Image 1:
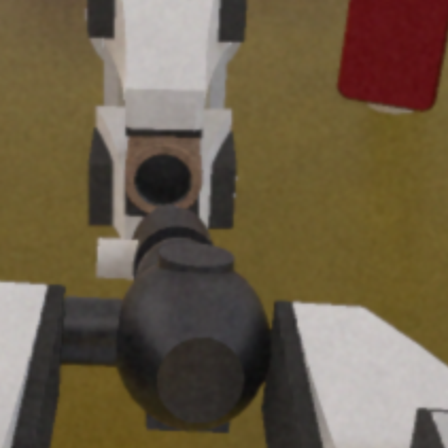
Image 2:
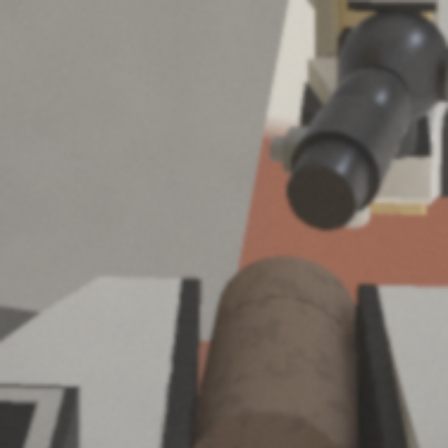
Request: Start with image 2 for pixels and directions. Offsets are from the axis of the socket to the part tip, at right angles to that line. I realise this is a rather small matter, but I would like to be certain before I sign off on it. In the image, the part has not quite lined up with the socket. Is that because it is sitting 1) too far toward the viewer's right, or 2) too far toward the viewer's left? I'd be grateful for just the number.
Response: 1
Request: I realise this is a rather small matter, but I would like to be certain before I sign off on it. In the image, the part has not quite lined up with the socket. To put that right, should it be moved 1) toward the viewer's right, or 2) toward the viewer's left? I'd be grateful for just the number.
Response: 2
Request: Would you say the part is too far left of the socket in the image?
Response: No
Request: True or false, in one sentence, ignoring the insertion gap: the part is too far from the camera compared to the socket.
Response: False, it is not too far from the camera.
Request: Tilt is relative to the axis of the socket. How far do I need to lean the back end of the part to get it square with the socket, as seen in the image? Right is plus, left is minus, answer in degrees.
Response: -14°
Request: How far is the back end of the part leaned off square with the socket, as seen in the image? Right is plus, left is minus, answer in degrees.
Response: 14°
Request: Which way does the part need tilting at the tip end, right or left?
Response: Right
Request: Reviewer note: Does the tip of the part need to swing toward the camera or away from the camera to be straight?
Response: The tip needs to swing 4° toward the camera.
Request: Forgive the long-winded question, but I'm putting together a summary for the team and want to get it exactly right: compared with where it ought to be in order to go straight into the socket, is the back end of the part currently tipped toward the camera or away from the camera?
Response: Toward
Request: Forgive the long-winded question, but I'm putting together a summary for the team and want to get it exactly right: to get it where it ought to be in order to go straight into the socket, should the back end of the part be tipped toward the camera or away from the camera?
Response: Away
